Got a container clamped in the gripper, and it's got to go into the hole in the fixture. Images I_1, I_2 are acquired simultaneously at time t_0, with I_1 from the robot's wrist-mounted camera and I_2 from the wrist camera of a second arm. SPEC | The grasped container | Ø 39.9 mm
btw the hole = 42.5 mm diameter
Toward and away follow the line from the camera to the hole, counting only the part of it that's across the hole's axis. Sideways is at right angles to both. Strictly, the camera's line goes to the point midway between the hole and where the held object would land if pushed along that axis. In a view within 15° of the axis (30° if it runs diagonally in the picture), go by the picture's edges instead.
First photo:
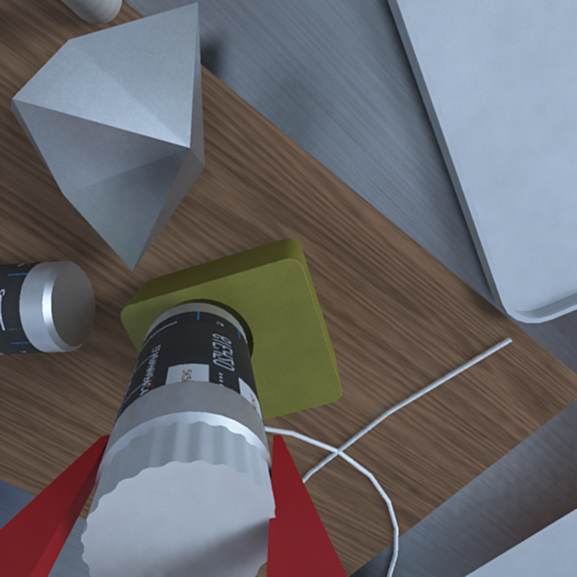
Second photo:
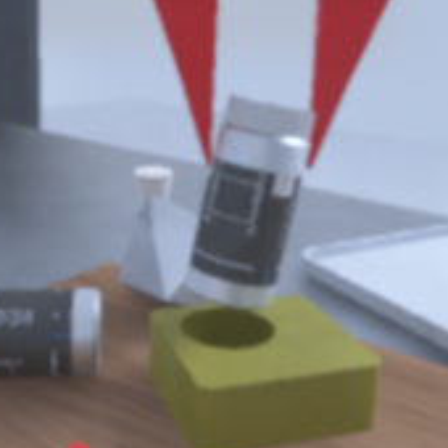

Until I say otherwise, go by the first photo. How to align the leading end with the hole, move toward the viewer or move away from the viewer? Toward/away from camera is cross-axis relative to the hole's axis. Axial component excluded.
Away
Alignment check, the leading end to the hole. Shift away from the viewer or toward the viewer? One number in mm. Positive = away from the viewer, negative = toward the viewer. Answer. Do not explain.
4.8
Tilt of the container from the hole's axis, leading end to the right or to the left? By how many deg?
8 deg left
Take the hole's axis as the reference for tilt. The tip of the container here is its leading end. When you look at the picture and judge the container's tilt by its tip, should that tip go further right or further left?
The tip should go further right.
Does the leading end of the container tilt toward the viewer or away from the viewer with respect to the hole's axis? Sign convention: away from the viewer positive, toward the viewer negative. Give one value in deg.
9
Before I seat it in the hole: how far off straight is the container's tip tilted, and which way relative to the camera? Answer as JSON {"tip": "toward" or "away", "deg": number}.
{"tip": "away", "deg": 9}
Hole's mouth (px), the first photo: (204, 343)
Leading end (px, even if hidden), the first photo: (196, 348)
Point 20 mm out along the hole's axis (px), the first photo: (194, 369)
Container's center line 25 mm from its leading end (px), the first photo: (194, 380)
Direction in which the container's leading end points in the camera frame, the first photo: [-0.18, -0.30, 0.94]
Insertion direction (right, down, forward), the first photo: [0.00, -0.39, 0.92]
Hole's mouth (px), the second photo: (227, 327)
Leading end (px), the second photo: (227, 295)
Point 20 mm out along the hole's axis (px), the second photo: (229, 284)
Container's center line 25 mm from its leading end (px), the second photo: (239, 241)
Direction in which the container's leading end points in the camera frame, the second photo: [-0.21, 0.97, 0.15]
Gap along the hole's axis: 12.9 mm
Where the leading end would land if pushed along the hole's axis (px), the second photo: (226, 321)
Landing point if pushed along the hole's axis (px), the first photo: (203, 332)
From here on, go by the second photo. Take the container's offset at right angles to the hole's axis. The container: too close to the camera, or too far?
Too far
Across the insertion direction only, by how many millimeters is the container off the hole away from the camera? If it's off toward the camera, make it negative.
+5.2 mm
